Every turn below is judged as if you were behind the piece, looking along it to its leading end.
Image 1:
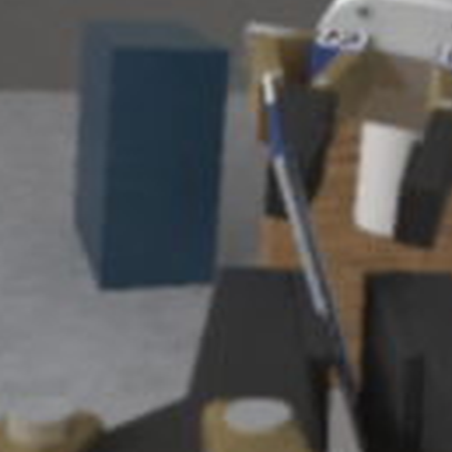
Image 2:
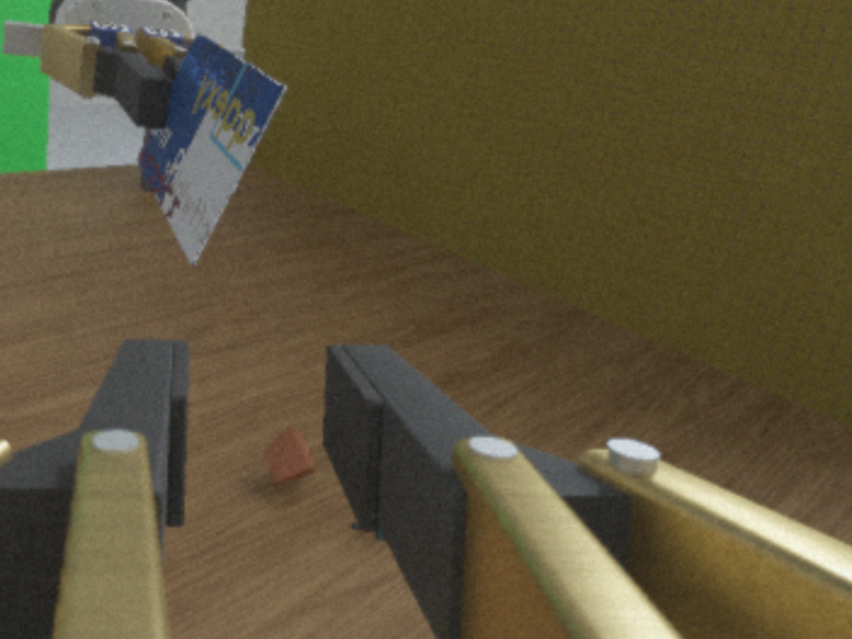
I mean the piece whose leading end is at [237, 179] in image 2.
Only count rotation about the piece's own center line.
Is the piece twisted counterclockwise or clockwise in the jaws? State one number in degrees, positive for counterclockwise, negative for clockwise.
18

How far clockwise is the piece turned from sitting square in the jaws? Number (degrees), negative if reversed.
-18
